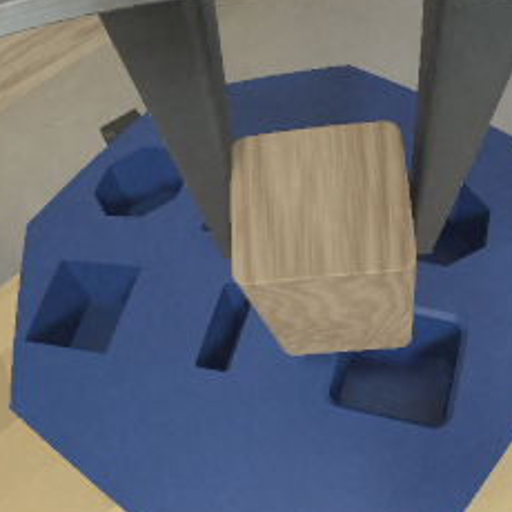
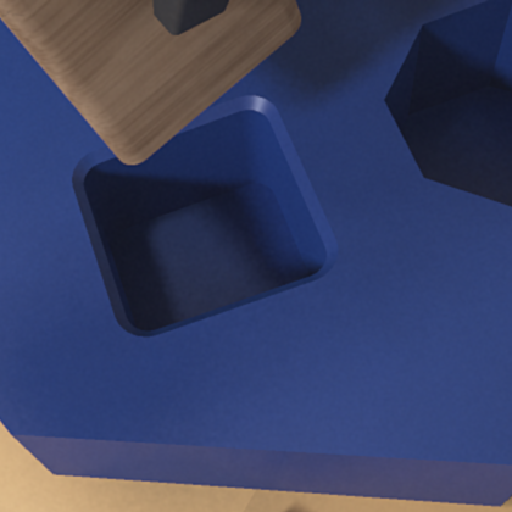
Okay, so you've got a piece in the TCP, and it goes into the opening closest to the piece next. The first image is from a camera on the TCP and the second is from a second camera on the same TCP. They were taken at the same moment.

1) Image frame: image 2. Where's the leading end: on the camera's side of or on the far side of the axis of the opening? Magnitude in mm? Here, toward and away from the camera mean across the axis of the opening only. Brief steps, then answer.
Image 2: leading end at (157, 34), opening at (198, 211)
Image 1: leading end at (343, 291), opening at (397, 358)
Let g be the gap along the axis, d the offset away from image 2's camera, and s the offset to the right in image 2
s ≈ -0.1 mm
In image 2 it looks 28.9 mm out along the axis: 0.48 g + 0.88 d = 28.9
In image 1 it looks -16.1 mm across the axis (right is positive): -0.97 d + 0.24 s = -16.1
Solving: g = 29.8 mm, d = 16.6 mm
=> far side, 16.6 mm

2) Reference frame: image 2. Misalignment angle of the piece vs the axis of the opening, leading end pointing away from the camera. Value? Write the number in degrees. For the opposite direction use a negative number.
+1

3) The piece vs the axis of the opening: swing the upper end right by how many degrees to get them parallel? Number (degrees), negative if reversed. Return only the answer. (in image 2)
+12

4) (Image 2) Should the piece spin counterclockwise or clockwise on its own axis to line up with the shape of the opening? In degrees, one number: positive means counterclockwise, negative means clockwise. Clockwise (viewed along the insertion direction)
-16
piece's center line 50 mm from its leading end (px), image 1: (319, 200)
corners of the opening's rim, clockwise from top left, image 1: (353, 298), (464, 321), (444, 425), (325, 398)
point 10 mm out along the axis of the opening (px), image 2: (192, 184)
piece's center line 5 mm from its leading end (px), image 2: (146, 16)
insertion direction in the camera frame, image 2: [0.23, 0.36, 0.90]
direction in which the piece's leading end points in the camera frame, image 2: [0.42, 0.29, 0.86]
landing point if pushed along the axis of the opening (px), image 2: (180, 135)
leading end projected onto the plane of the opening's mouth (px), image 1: (346, 341)

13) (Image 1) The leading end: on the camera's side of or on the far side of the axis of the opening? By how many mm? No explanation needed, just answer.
far side, 5.4 mm

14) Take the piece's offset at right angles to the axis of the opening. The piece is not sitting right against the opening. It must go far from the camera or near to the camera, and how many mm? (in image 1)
Near to the camera, by 5.4 mm.
